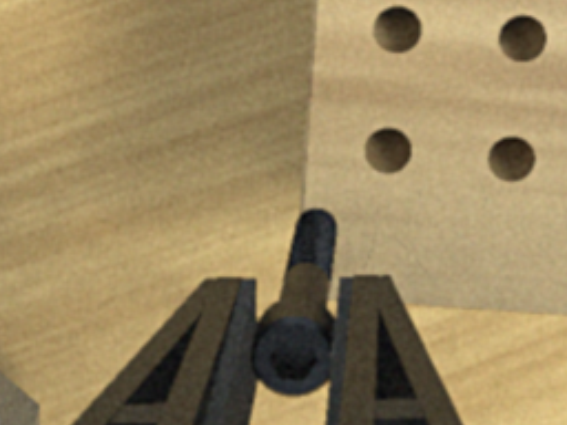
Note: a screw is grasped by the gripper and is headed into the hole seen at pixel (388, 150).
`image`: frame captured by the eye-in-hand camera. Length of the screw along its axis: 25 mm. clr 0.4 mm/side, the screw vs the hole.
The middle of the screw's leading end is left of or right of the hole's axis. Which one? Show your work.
Tip at (316, 227), hole at (388, 150)
Gap along the axis ≈ 9.9 mm
Pushed straight in, it lands at (323, 189)
Its miss has a component of 60.2 px left
Scale that way ≈ 10.21 px/mm
Offset = 60.2 / 10.21 = 5.9 mm
=> left

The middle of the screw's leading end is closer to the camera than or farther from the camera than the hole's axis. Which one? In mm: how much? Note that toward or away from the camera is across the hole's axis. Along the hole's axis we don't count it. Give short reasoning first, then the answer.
Tip at (316, 227), hole at (388, 150)
Gap along the axis ≈ 9.9 mm
Pushed straight in, it lands at (323, 189)
Its miss has a component of 45.1 px farther from the camera
Scale that way ≈ 9.82 px/mm
Offset = 45.1 / 9.82 = 4.6 mm
=> farther, 4.6 mm

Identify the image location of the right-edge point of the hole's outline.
(412, 153)

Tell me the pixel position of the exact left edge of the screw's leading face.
(294, 225)

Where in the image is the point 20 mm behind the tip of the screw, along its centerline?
(298, 328)

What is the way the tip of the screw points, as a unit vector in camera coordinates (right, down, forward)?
[-0.03, -0.14, 0.99]

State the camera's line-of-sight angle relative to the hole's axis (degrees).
18°

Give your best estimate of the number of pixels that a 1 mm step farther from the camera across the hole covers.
9.9
